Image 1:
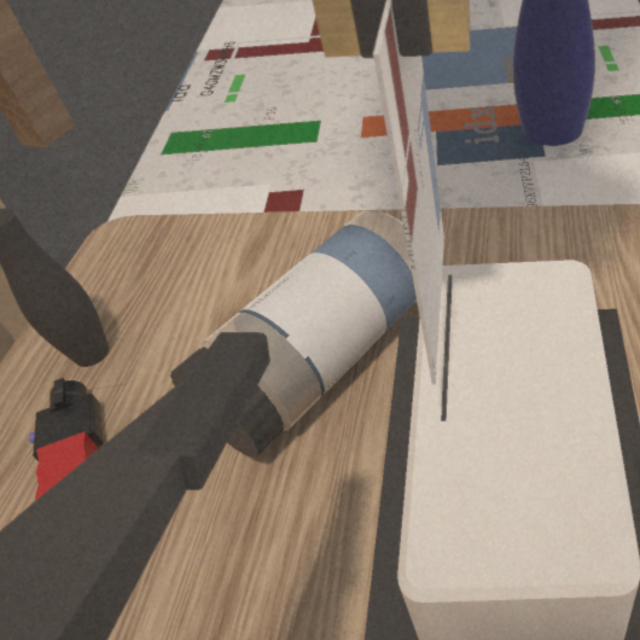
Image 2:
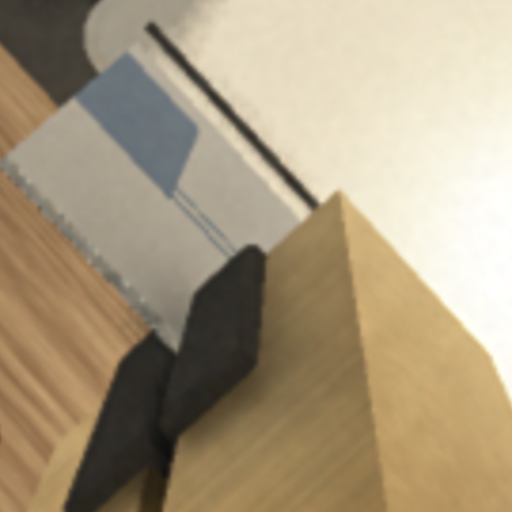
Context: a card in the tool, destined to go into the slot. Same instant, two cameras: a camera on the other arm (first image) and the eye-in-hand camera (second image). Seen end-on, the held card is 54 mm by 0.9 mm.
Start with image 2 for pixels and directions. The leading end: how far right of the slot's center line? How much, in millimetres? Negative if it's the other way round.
-0.3
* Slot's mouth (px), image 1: (447, 340)
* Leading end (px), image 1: (438, 303)
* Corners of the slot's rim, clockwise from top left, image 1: (447, 276), (452, 276), (446, 418), (440, 418)
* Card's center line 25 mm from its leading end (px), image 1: (428, 234)
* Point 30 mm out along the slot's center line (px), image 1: (436, 266)
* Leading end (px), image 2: (292, 215)
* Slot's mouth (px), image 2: (295, 184)
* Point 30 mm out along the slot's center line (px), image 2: (294, 231)
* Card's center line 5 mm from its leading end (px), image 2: (292, 224)
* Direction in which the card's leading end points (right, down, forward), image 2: [-0.01, -0.15, 0.99]
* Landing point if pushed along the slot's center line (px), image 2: (293, 191)
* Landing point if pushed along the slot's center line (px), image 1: (444, 342)

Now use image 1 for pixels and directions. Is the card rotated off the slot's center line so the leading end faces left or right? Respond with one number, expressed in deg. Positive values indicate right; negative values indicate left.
-0.1

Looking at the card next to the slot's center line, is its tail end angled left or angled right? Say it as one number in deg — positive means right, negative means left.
0.1
